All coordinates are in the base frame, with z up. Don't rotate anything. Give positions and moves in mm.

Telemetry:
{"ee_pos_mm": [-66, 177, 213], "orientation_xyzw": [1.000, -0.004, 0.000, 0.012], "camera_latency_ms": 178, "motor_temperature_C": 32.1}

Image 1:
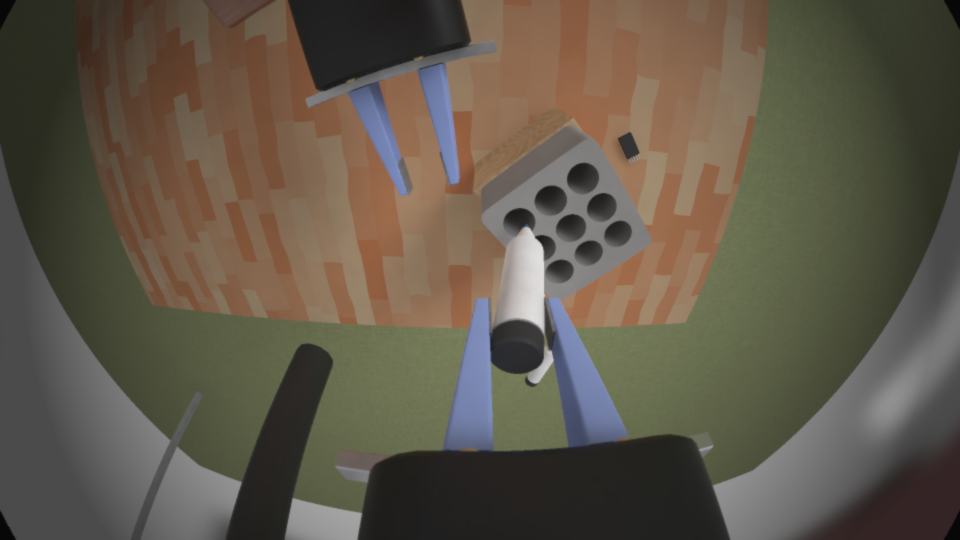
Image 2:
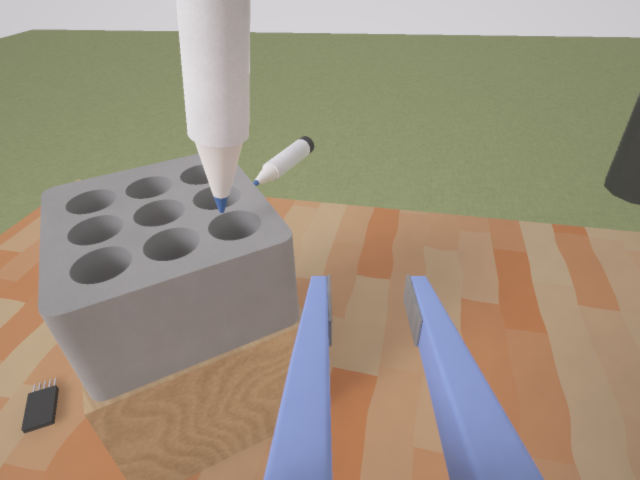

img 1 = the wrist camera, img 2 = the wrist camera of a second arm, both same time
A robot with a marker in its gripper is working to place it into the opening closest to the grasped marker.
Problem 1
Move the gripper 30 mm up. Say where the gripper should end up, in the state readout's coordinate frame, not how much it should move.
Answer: [-66, 177, 243]
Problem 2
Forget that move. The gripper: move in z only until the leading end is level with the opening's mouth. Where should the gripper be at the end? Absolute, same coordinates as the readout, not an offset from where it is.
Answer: [-66, 177, 207]
